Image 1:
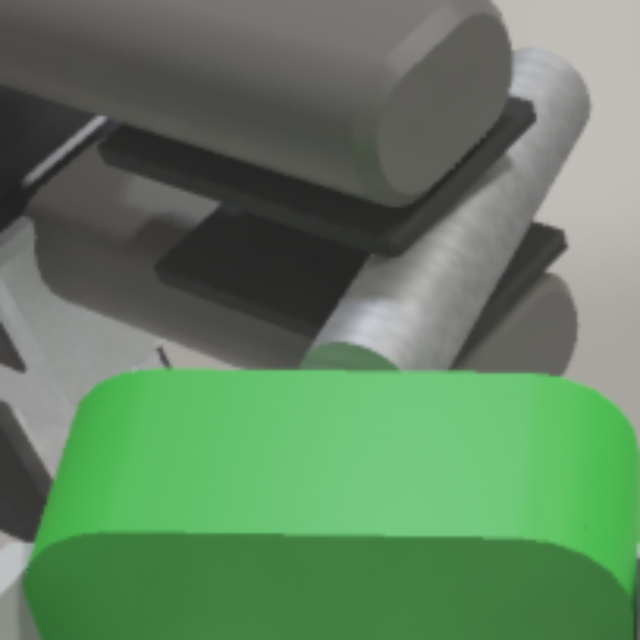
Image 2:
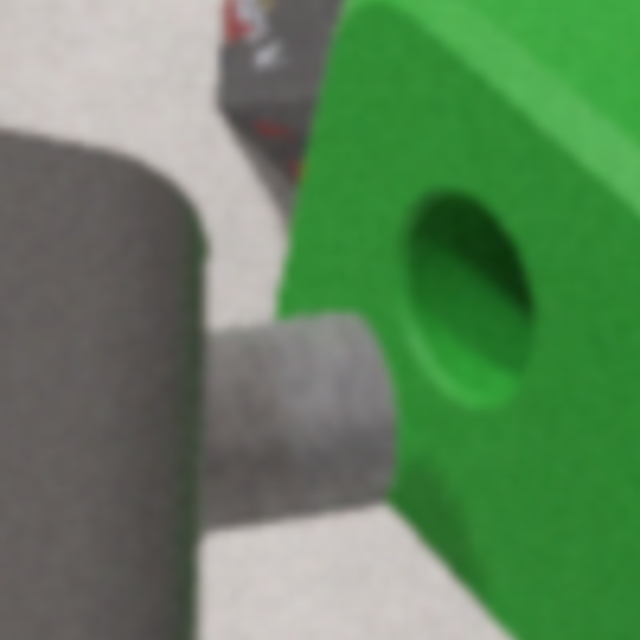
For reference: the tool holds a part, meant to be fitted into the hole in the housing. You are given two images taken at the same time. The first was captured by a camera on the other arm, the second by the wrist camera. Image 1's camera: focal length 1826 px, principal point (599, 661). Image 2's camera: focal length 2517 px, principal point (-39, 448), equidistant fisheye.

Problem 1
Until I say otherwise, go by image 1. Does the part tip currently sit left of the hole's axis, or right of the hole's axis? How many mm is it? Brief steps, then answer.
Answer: Tip at (358, 395), hole at (416, 500)
Gap along the axis ≈ 10.8 mm
Pushed straight in, it lands at (340, 500)
Its miss has a component of 75.0 px left
Scale that way ≈ 14.12 px/mm
Offset = 75.0 / 14.12 = 5.3 mm
Answer: Left, 5.3 mm
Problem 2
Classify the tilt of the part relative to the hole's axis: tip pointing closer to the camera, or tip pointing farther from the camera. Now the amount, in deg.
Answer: Closer, 1°
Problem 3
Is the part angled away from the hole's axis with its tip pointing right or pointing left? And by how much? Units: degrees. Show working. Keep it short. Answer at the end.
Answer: Tip at (358, 395)
30 mm back along its center line: (490, 178)
If it were straight, that would be at (401, 151)
The difference has a component of 91.9 px right
At about 11.79 px/mm, that's 91.9 / 11.79 = 7.8 mm
Its back end leans asin(7.8 / 30) = 15° that way, so its tip points left
Answer: Left, 15°
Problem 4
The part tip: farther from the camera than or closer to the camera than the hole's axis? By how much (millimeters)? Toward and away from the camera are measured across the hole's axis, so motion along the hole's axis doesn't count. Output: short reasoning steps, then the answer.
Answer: Image 1: tip at (358, 395), hole at (416, 500)
Image 2: tip at (358, 410), hole at (461, 298)
Let g be the gap along the axis, d the offset away from image 1's camera, and s the offset to the right in image 1
s ≈ -5.3 mm
In image 1 it looks 7.2 mm out along the axis: 0.73 g - 0.68 d - 0.02 s = 7.2
In image 2 it looks 6.4 mm out along the axis: 0.8 g + 0.33 d + 0.51 s = 6.4
Solving: g = 10.9 mm, d = 1.2 mm
Answer: Farther, 1.2 mm
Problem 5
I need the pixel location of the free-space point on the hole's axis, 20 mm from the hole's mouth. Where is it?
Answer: (442, 313)
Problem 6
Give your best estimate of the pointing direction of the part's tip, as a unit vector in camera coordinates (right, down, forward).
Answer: [-0.29, 0.71, -0.64]
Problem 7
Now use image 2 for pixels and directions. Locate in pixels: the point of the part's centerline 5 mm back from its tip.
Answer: (262, 424)
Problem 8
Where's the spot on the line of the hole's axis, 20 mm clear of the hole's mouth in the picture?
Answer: (143, 386)
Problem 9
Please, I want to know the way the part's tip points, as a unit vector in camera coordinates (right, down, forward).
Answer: [0.97, -0.13, 0.21]
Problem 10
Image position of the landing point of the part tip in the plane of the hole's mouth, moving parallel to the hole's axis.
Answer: (524, 360)
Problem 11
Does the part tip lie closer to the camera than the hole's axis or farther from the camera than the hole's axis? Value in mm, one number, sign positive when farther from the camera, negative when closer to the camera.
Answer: -3.7
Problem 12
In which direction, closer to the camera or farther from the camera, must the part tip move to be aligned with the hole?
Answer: Farther
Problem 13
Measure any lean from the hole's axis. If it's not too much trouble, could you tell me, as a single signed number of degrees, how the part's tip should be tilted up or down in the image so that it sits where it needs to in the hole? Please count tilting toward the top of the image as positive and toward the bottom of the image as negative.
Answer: +8°
